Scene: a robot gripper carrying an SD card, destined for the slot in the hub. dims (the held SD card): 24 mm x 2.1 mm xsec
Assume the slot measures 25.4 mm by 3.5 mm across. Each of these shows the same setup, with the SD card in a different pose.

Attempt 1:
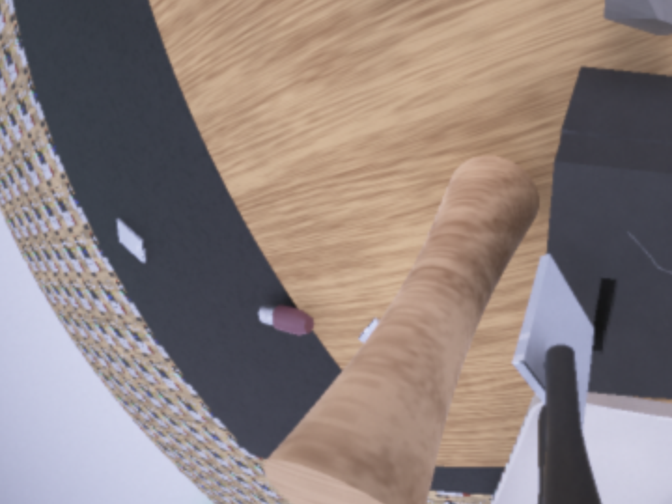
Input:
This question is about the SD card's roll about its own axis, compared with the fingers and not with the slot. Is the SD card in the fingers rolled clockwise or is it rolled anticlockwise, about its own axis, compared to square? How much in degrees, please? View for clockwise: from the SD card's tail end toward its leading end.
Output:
anticlockwise, 30 degrees
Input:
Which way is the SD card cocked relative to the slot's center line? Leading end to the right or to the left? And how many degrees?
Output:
0 degrees
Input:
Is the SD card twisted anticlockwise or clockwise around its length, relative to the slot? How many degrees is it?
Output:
anticlockwise, 30 degrees
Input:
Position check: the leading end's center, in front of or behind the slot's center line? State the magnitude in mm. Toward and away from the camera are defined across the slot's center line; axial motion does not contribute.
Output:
in front, 11.7 mm
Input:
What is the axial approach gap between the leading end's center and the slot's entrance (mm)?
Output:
5.5 mm

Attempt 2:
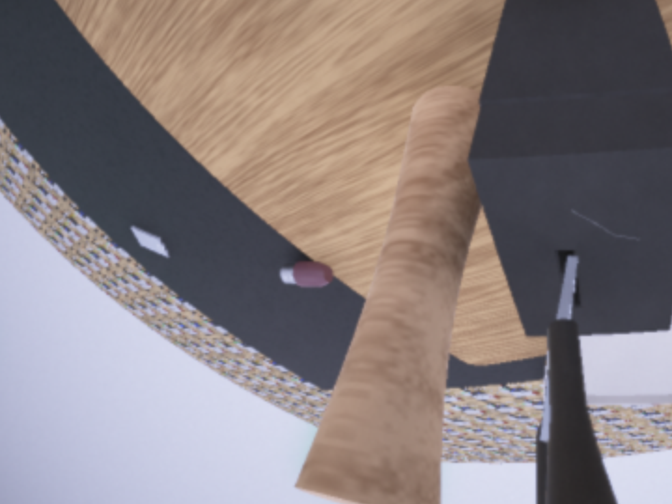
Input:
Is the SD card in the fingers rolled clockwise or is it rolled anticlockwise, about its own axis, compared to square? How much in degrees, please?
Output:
0 degrees
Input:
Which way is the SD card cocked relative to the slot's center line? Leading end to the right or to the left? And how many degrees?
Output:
right, 5 degrees
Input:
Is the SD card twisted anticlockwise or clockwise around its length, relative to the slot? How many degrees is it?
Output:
clockwise, 9 degrees
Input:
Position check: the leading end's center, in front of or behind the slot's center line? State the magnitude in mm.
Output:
in front, 2.2 mm
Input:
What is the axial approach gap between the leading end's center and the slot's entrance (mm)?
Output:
5.7 mm

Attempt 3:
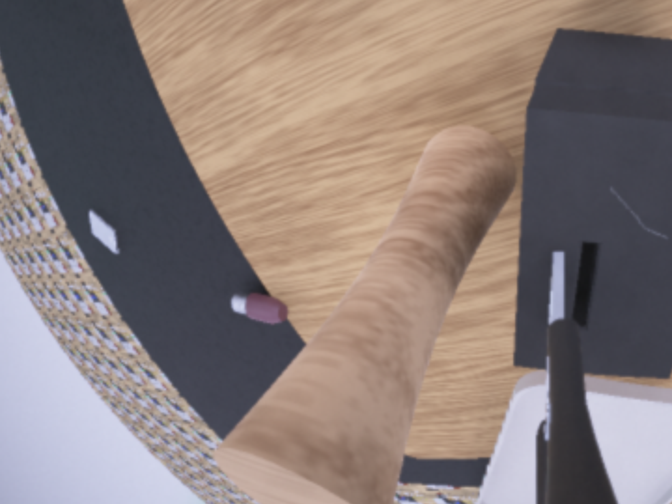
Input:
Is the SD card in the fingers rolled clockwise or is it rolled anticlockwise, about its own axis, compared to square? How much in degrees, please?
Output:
anticlockwise, 1 degree
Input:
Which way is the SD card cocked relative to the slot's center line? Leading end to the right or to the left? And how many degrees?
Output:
left, 4 degrees
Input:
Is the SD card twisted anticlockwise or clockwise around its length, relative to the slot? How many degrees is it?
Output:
anticlockwise, 1 degree
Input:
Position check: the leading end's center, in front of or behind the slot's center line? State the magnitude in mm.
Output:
behind, 1.3 mm
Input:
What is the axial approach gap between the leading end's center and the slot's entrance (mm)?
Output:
0.5 mm

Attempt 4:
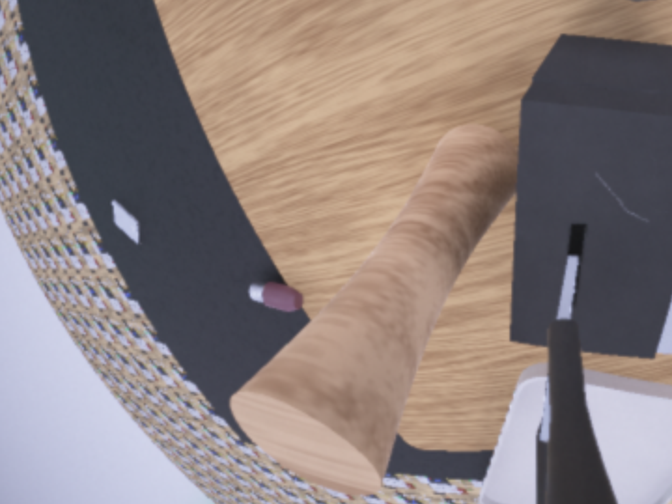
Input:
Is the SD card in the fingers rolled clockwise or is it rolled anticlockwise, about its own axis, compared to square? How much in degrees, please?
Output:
0 degrees
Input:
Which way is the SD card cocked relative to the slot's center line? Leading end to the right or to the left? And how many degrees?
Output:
0 degrees
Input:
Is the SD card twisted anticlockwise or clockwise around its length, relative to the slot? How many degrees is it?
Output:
0 degrees
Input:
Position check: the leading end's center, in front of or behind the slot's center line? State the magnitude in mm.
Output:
0.0 mm
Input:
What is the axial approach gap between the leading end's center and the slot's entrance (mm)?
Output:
11.9 mm

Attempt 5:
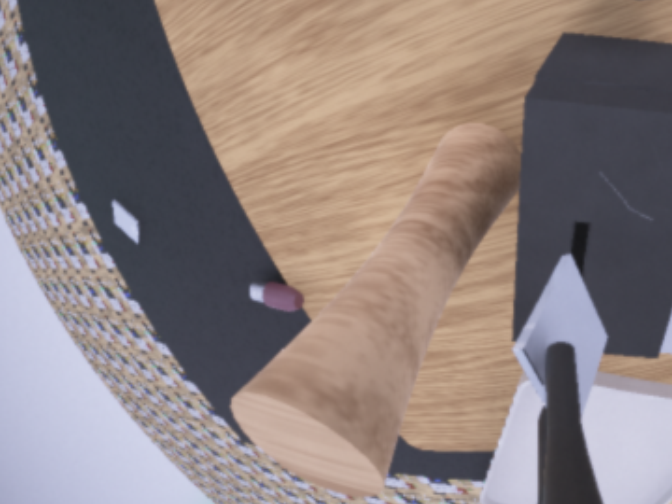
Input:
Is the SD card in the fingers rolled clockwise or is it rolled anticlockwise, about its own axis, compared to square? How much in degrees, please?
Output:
anticlockwise, 28 degrees
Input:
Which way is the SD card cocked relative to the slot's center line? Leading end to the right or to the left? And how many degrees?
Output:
right, 9 degrees
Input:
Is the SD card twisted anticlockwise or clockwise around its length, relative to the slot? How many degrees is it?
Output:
anticlockwise, 28 degrees
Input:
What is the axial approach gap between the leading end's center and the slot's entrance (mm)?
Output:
11.7 mm

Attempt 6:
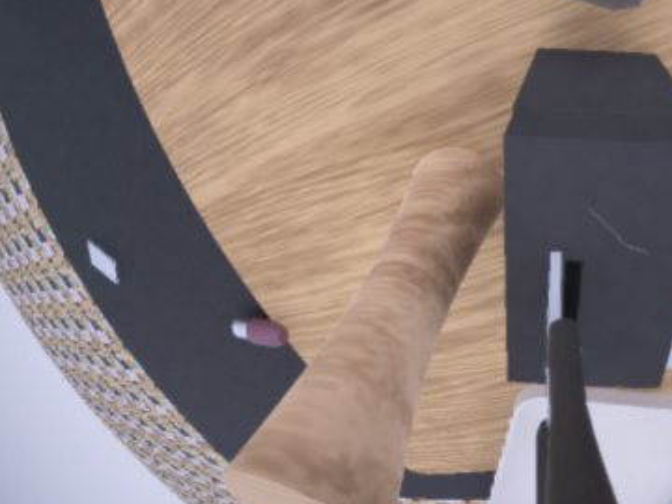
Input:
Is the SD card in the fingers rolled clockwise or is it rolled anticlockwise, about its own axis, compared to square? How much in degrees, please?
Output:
anticlockwise, 5 degrees
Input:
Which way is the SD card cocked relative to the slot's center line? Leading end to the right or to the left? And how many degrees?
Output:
left, 2 degrees
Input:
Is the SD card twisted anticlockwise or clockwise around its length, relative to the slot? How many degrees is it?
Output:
anticlockwise, 3 degrees
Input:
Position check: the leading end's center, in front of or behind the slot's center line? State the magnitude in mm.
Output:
in front, 4.3 mm
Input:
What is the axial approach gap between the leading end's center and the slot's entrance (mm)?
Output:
0.7 mm

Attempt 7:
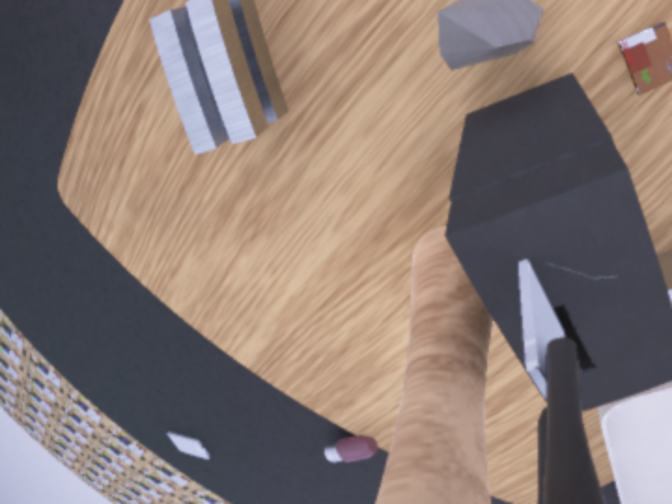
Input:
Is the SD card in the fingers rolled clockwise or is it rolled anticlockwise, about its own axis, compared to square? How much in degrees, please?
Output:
anticlockwise, 24 degrees
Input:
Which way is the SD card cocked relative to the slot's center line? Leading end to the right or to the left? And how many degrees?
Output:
0 degrees
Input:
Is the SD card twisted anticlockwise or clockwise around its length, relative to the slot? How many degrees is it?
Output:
0 degrees
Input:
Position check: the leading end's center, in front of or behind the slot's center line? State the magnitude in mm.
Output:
in front, 18.1 mm
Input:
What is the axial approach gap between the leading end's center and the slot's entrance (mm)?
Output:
2.2 mm
